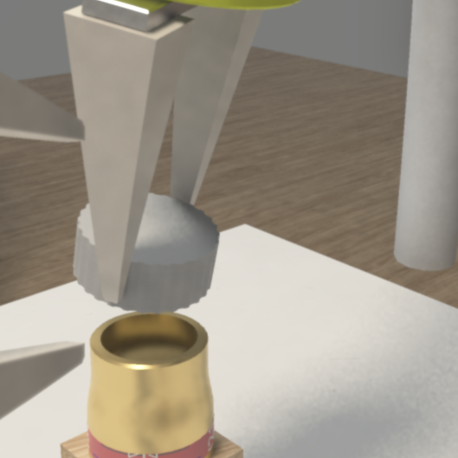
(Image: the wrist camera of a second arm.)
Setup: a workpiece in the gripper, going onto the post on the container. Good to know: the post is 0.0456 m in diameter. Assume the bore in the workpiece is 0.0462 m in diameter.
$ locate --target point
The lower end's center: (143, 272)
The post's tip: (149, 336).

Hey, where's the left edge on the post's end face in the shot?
(92, 338)

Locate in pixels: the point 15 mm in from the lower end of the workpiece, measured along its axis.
(148, 238)

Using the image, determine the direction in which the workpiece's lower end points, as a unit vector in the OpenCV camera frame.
[-0.18, 0.86, 0.47]

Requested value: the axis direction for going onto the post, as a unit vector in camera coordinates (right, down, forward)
[-0.03, 0.93, 0.36]

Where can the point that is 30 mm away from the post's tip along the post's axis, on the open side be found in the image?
(147, 265)

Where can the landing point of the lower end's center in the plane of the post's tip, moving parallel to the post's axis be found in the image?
(144, 337)

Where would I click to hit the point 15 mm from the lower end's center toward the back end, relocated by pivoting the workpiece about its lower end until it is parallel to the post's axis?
(142, 235)

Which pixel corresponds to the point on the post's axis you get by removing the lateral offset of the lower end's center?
(148, 271)

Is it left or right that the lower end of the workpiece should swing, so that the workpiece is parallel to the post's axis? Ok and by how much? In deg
8° right

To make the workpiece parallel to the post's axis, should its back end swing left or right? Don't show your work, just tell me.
Left

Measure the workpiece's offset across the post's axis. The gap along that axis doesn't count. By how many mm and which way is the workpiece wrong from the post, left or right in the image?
1.8 mm left

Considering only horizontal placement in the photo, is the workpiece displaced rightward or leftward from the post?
It's displaced leftward.

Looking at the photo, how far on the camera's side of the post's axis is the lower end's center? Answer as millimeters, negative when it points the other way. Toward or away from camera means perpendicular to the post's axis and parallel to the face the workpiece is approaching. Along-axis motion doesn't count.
1.0

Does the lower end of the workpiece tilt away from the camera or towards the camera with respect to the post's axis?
Away

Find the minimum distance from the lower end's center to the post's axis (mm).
2.1
